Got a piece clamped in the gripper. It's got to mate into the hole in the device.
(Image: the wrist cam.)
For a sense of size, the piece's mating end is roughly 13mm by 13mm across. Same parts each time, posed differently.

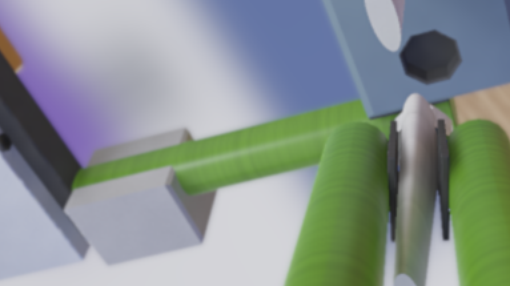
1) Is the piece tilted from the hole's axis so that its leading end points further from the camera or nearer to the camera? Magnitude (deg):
0.8° nearer

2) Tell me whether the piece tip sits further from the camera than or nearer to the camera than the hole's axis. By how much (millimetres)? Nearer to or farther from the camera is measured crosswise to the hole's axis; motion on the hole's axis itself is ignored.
0.4 mm nearer
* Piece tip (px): (423, 125)

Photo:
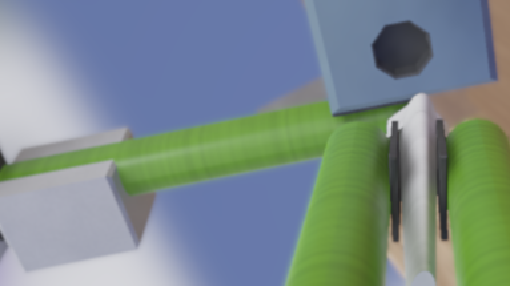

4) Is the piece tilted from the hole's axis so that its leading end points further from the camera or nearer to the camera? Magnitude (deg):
7.3° nearer

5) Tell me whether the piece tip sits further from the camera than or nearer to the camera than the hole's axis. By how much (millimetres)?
6.0 mm further
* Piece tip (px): (417, 125)

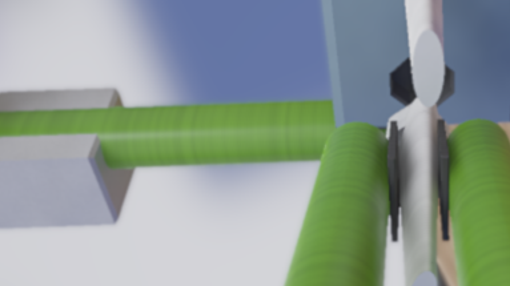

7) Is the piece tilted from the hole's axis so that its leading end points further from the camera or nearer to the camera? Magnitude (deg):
4.6° further

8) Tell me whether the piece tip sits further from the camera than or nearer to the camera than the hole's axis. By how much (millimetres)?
2.5 mm further
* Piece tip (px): (417, 125)

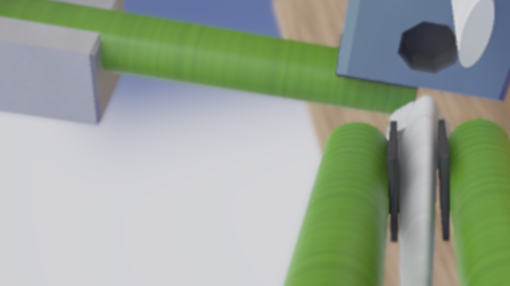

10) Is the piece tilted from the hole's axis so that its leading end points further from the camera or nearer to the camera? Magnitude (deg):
0.0°

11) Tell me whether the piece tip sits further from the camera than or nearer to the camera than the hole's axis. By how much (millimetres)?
0.3 mm nearer
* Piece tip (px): (418, 121)

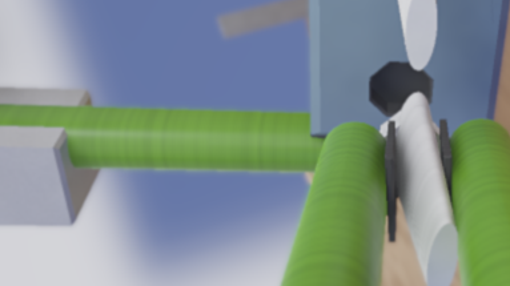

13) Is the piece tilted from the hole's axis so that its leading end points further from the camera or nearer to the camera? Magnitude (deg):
8.2° further

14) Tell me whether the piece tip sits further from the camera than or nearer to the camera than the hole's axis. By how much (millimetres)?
4.0 mm further
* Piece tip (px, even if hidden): (408, 134)
